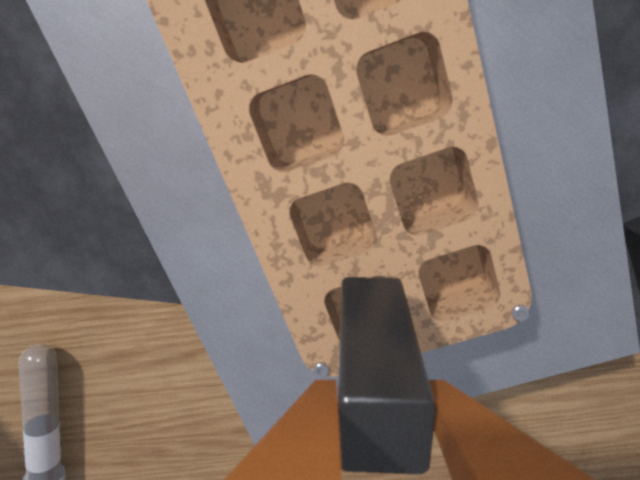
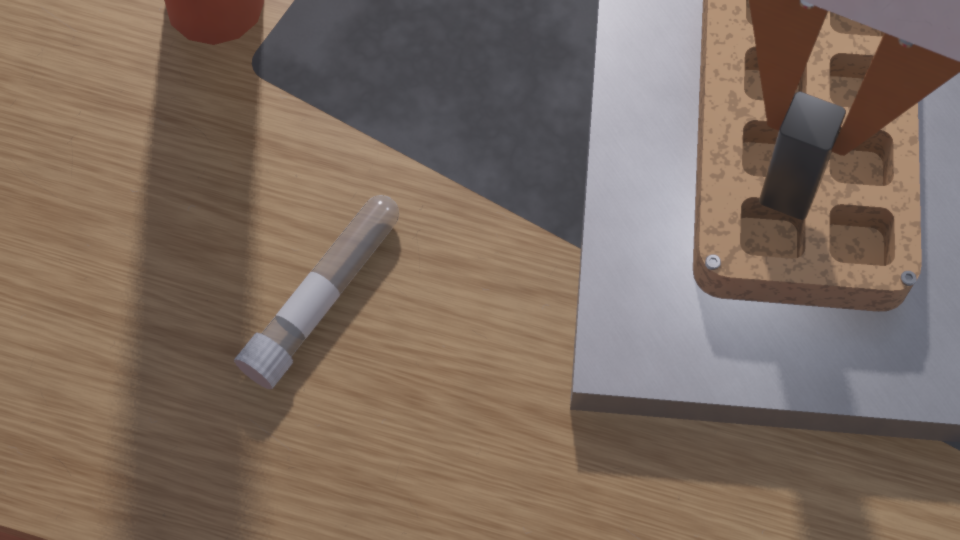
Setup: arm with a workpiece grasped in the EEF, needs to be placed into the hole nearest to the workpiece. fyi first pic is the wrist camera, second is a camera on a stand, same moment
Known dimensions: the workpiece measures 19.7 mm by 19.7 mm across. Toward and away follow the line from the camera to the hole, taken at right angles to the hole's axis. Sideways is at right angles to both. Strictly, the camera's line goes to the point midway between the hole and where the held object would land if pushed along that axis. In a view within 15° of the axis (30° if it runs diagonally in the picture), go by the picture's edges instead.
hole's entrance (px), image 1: (365, 312)
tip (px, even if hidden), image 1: (370, 303)
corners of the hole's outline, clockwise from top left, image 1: (320, 292), (388, 271), (408, 332), (342, 351)
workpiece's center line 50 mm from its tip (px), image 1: (382, 412)
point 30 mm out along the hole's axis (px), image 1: (371, 361)
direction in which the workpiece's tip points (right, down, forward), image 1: [0.04, -0.35, 0.94]
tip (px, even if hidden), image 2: (789, 192)
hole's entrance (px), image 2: (773, 227)
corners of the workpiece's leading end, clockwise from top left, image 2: (775, 164), (820, 181), (804, 220), (758, 203)
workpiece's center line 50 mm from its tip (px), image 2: (809, 130)
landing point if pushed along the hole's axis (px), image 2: (783, 206)
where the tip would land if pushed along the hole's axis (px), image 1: (368, 286)

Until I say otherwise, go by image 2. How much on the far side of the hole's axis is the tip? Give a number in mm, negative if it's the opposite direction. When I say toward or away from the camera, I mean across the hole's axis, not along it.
10

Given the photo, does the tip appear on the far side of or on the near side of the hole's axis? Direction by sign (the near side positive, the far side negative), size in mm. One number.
-10

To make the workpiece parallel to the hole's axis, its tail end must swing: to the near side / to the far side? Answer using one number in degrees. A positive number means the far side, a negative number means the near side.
1

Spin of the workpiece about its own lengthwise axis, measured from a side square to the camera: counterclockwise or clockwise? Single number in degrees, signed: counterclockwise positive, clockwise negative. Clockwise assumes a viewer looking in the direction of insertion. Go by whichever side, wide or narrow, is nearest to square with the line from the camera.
-4

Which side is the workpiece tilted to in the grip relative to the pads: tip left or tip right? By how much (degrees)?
right, 3°

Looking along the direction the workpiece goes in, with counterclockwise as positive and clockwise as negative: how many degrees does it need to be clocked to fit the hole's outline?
19°

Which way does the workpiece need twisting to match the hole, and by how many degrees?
Counterclockwise, 19°

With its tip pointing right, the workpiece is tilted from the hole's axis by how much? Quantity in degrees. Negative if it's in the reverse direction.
1

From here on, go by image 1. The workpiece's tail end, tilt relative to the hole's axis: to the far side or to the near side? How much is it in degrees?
far side, 1°

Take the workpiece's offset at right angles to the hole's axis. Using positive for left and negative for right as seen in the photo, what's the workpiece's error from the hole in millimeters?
-2 mm
